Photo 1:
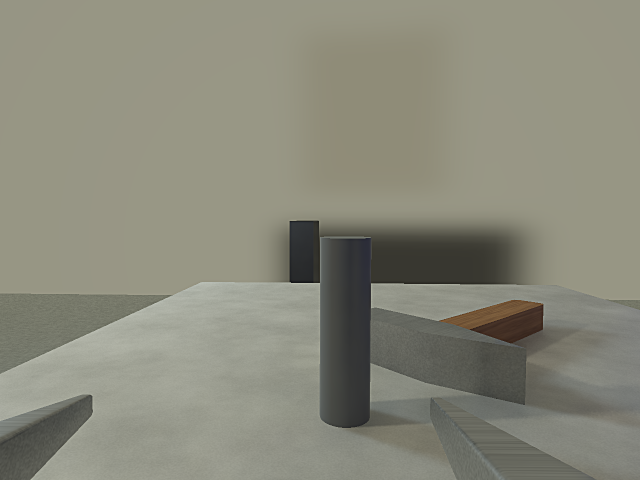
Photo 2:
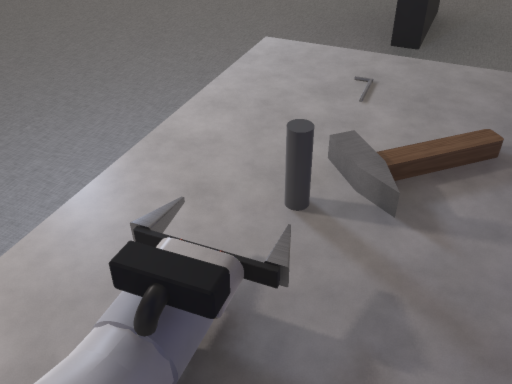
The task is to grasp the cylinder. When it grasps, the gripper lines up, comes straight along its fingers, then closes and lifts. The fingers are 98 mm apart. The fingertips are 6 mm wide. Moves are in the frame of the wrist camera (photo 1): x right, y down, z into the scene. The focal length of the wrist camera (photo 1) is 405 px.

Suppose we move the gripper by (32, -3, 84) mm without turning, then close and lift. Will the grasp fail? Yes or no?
No

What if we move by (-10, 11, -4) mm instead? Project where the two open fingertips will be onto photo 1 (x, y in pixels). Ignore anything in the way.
(50, 450) and (398, 453)

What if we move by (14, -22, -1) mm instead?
(140, 328) and (481, 331)

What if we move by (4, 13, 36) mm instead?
(157, 399) and (415, 401)

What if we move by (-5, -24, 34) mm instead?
(129, 302) and (392, 304)

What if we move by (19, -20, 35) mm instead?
(195, 313) and (456, 314)

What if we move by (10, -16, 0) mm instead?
(127, 348) and (465, 350)
